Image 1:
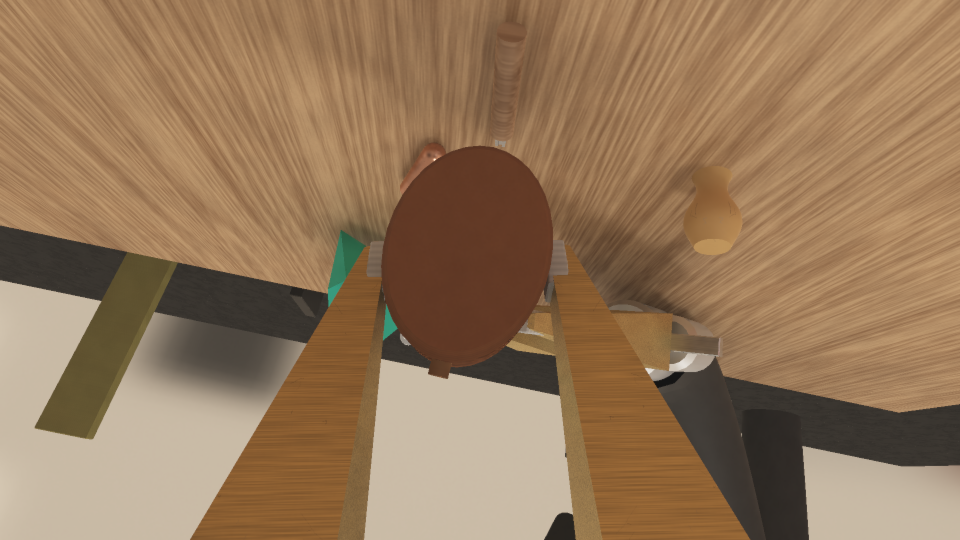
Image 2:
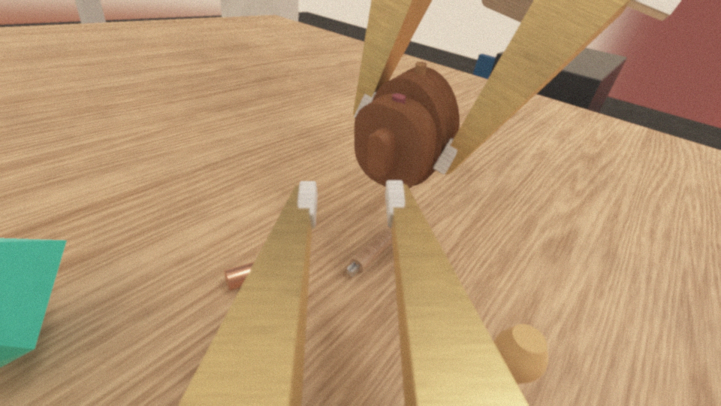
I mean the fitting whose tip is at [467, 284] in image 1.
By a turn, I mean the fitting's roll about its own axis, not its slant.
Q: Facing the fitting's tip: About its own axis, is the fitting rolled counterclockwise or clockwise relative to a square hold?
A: counterclockwise

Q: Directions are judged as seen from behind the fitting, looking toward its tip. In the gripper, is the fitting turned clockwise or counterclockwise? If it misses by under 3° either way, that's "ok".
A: clockwise
